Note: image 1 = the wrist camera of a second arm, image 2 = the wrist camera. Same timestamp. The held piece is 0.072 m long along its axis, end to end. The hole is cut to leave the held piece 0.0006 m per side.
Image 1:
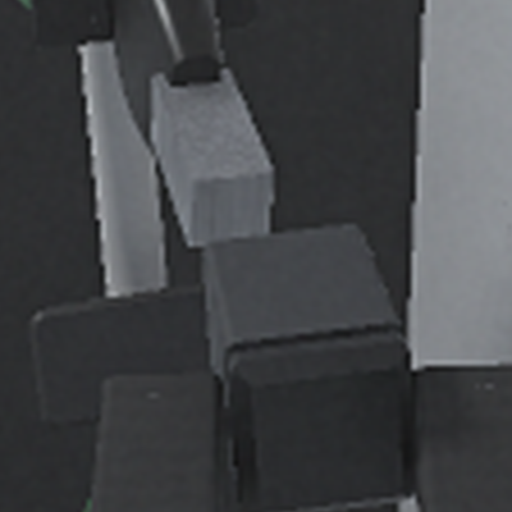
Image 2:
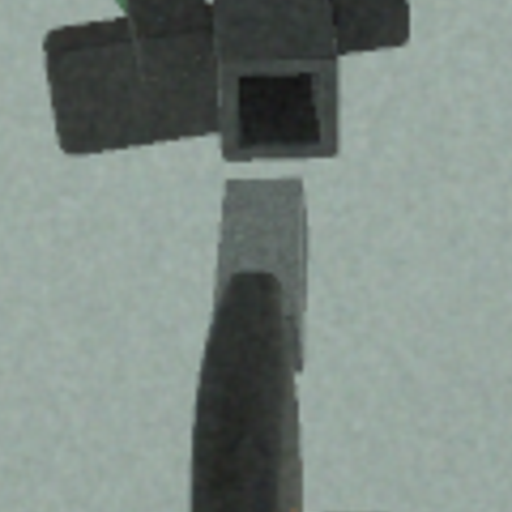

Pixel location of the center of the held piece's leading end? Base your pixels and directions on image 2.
(267, 205)
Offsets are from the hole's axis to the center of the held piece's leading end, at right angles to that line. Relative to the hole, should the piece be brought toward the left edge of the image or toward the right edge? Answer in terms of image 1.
It should be brought toward the right edge.
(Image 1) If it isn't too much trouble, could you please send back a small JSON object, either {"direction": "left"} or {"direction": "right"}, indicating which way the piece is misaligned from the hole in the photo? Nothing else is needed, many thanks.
{"direction": "left"}
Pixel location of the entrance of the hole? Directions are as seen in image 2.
(279, 110)
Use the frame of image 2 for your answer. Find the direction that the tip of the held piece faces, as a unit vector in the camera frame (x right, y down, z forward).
[0.10, -0.62, 0.78]
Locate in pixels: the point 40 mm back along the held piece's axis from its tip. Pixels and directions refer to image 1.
(158, 24)
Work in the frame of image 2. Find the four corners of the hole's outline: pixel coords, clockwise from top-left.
(238, 77), (319, 74), (320, 143), (240, 146)
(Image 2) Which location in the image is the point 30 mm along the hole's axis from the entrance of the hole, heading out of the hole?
(294, 247)
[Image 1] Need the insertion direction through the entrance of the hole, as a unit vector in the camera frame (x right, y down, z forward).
[0.12, 0.26, -0.96]
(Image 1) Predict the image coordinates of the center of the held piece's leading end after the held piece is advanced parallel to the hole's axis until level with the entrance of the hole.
(259, 312)
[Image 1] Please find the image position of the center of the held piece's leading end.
(231, 210)
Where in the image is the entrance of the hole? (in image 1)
(286, 303)
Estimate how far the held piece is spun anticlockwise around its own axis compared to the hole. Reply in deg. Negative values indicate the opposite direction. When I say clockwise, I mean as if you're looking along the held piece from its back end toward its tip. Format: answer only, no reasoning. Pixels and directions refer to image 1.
5
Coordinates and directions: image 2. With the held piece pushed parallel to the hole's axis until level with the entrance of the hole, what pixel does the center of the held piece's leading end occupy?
(258, 106)
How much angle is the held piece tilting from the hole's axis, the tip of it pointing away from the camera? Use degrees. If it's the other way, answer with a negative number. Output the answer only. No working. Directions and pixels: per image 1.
12
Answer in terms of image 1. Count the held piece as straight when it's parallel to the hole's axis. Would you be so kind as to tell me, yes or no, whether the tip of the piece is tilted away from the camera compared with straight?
Yes
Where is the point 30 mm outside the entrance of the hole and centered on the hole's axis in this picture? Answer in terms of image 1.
(246, 172)
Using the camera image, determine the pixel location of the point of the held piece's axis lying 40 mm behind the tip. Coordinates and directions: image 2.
(248, 490)
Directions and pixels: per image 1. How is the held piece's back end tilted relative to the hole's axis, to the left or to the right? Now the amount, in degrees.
left, 4 degrees
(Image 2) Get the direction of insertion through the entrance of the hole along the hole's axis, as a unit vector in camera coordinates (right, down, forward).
[0.01, -0.46, 0.89]
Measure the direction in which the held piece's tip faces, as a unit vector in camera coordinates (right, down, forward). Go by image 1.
[0.23, 0.42, -0.88]
